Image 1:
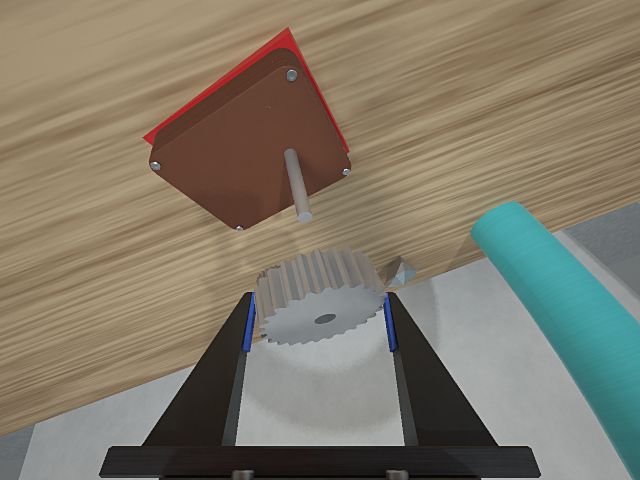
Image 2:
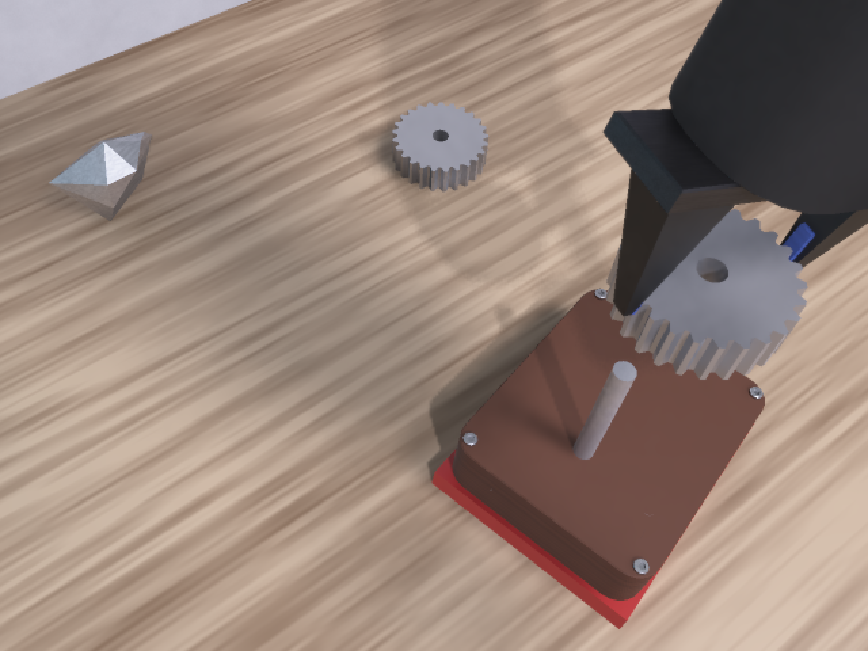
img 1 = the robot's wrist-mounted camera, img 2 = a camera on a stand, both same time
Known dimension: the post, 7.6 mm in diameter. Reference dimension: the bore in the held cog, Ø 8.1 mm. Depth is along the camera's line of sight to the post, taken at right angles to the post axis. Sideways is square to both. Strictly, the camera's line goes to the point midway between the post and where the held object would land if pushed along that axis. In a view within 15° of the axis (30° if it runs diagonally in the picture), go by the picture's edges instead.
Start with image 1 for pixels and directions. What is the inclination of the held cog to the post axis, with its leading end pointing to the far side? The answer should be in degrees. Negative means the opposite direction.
0
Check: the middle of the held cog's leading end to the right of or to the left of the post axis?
Left
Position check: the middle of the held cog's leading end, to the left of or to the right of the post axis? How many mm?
Left, 2 mm
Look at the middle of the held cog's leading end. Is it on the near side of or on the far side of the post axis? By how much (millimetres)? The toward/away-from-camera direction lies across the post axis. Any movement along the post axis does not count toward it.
Near side, 8 mm
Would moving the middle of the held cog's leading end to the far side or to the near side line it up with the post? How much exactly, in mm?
Far side, 8 mm
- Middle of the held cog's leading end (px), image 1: (315, 284)
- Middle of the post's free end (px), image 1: (305, 217)
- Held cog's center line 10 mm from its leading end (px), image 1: (322, 307)
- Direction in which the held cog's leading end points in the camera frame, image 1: [-0.25, -0.77, 0.59]
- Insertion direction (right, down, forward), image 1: [-0.20, -0.78, 0.59]
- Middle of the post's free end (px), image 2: (624, 371)
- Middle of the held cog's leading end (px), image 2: (694, 303)
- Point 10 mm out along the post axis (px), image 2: (634, 353)
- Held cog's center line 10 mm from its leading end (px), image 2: (706, 280)
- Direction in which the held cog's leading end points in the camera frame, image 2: [-0.05, 0.56, 0.82]
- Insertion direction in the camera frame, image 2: [-0.09, 0.59, 0.81]
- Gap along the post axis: 42 mm
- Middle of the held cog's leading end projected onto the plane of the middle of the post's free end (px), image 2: (645, 387)
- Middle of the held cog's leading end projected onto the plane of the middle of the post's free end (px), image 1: (298, 207)
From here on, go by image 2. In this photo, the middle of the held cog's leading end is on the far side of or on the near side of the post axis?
Near side
